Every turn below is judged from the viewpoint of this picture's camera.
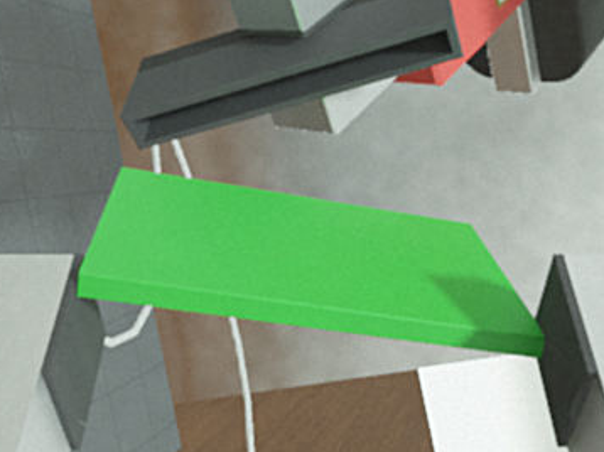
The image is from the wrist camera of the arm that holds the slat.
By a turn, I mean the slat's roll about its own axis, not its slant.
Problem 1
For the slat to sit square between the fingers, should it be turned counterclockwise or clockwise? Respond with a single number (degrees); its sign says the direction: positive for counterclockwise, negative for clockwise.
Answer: +12
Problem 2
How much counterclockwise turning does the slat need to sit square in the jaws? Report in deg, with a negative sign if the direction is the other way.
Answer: +12
